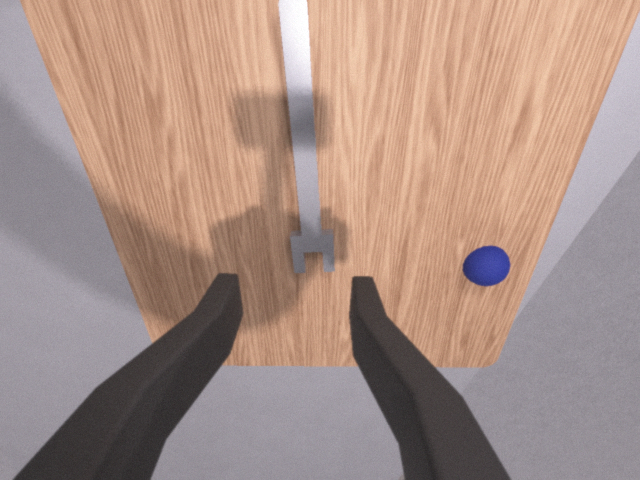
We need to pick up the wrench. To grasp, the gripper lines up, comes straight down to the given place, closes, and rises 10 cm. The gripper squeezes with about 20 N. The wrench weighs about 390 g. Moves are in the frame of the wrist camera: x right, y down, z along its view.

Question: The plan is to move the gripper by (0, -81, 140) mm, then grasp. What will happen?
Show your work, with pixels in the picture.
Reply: Open fingertips: (281, 172) and (334, 173)
Their height above the table: 4 mm
Way in: clear.
The fingers overlap it by 6 mm from their tips.
Width at the pads: 19 mm
Once gripped, the pads press on it head-on.
Weight: about 390 g
Center of mass: (306, 173), 1 mm horizontally from the middle of where it's gripped
The pads can hold that.
Answer: It's held firmly, and lifts cleanly.

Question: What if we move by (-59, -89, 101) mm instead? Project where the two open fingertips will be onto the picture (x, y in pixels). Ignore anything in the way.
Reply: (194, 149) and (256, 151)

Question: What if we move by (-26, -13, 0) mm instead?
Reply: (177, 263) and (287, 265)

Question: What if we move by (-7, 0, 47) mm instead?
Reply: (248, 280) and (329, 282)

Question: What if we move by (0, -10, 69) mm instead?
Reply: (268, 260) and (339, 262)
